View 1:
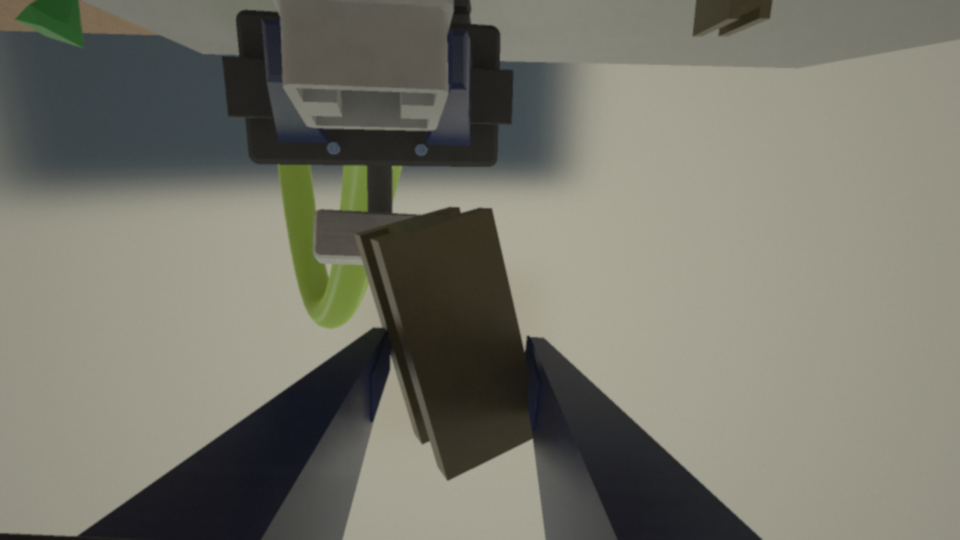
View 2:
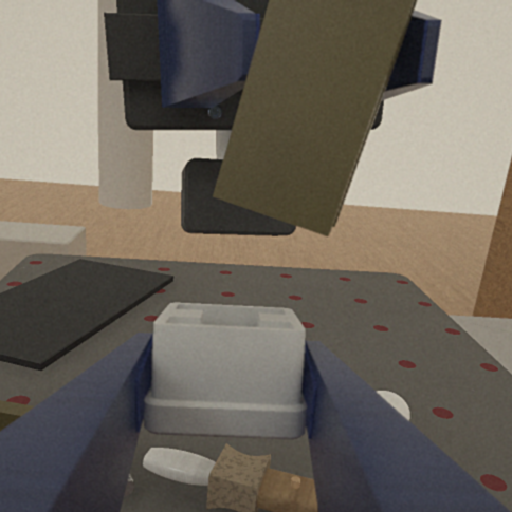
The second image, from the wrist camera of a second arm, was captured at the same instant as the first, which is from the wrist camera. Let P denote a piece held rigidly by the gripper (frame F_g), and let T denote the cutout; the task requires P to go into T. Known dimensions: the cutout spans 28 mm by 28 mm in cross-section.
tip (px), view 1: x=418, y=221

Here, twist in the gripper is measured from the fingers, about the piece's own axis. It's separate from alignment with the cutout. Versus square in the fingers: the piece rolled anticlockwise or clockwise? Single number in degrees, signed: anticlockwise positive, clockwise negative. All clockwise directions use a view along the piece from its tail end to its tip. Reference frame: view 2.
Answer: -24
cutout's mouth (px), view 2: x=230, y=315

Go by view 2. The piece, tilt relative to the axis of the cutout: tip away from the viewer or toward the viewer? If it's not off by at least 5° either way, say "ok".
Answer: away

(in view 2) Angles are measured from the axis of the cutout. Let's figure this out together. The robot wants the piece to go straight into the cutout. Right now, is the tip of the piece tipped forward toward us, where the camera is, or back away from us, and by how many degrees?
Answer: Back away from us, 10 degrees.

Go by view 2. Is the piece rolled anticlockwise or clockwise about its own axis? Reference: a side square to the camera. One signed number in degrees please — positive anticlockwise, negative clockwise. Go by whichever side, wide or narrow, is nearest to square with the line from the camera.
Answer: -8
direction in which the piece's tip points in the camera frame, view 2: [-0.30, 0.91, 0.28]
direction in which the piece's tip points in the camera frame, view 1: [-0.23, -0.94, -0.25]
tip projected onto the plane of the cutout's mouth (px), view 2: x=273, y=317
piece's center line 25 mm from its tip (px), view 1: x=444, y=319
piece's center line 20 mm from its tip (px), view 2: x=307, y=127
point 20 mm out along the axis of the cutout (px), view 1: x=373, y=198
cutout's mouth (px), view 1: x=370, y=111
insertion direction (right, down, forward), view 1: [-0.02, -1.00, -0.04]

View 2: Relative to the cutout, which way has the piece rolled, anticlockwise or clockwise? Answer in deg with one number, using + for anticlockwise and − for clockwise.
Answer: -13

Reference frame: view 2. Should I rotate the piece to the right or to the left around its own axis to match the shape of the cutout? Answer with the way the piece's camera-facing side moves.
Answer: right
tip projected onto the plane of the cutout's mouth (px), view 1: x=415, y=112

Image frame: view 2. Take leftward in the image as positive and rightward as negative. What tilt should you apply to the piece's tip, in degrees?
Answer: -14°

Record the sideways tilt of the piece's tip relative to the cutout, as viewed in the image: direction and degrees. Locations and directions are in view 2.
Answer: Left, 14°
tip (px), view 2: x=279, y=211
